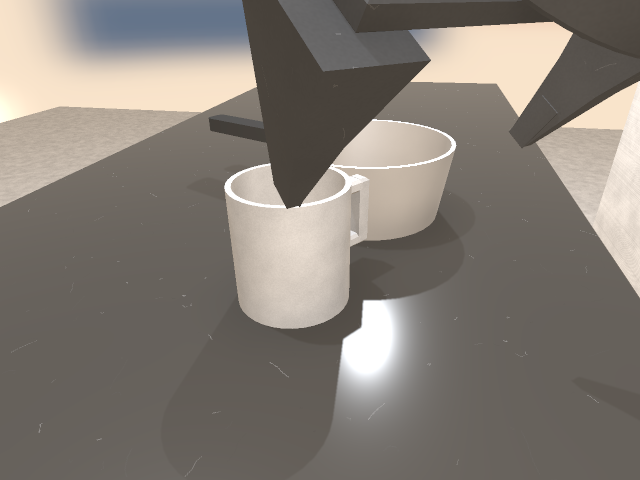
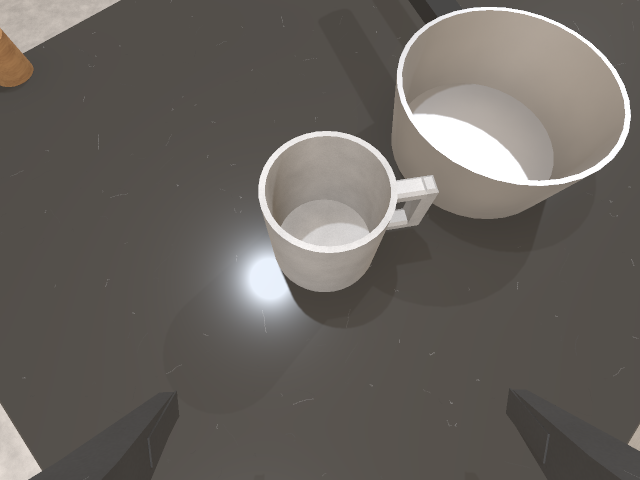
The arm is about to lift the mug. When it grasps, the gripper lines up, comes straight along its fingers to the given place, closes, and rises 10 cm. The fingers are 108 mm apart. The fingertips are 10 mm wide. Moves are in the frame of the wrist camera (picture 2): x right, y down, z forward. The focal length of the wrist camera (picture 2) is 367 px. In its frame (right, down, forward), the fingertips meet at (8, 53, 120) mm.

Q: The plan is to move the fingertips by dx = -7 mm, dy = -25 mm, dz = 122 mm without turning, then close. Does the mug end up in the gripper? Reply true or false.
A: false

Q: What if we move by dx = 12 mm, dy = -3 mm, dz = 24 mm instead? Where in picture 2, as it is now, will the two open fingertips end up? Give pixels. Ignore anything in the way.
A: (233, 367) and (506, 365)

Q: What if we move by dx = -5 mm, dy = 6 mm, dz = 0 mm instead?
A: (163, 422) and (492, 419)
